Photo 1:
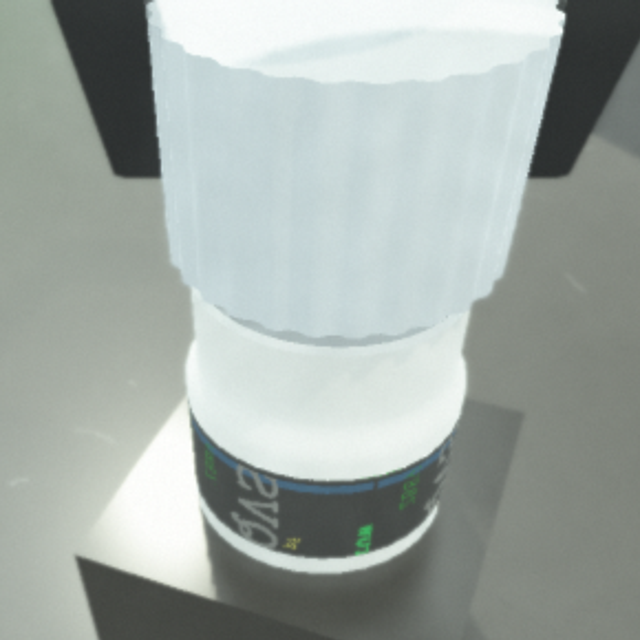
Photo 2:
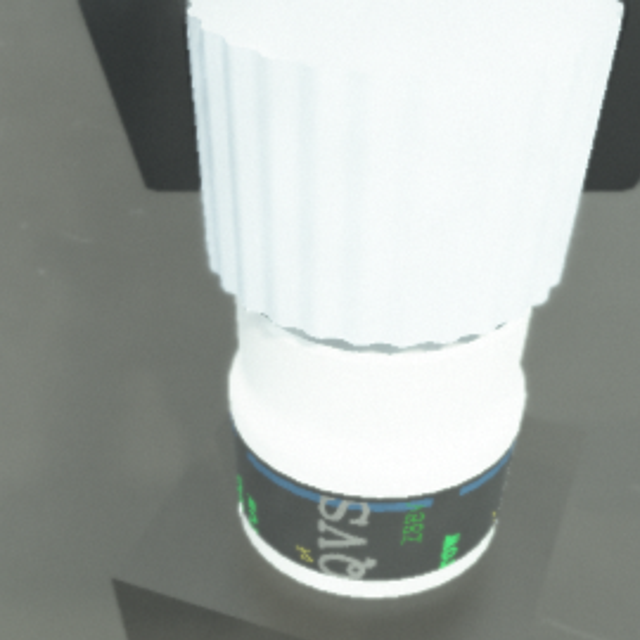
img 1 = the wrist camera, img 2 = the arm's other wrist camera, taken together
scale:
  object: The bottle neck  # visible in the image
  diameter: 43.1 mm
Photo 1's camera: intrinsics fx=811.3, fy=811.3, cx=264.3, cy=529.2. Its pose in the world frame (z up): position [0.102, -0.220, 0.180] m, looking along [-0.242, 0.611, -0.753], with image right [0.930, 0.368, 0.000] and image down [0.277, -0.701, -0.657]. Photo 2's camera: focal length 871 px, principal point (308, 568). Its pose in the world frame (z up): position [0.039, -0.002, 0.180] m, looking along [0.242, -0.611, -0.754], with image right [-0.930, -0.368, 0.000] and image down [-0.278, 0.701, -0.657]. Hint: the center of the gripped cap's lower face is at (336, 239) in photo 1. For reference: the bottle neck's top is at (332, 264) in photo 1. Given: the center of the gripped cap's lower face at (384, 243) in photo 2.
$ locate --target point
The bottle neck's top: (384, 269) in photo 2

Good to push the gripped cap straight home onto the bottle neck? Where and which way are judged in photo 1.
Yes. It's lined up and straight, so slide it straight on.
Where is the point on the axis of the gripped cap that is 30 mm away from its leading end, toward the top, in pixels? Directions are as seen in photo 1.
(352, 6)
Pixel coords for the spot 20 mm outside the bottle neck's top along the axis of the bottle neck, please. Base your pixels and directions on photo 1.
(341, 128)
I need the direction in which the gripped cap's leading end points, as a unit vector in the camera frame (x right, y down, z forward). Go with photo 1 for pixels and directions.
[0.00, 0.66, 0.75]
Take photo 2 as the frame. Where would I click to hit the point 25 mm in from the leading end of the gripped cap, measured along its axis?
(397, 45)
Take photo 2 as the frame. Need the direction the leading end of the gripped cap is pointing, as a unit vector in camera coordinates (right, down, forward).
[0.00, 0.66, 0.75]
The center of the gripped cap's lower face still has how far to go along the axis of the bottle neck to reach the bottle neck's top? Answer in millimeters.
4.1 mm
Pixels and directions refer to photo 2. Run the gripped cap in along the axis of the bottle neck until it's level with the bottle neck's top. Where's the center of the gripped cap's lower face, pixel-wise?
(382, 270)
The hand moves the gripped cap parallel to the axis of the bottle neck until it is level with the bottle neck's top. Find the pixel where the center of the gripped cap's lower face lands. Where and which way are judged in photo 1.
(334, 264)
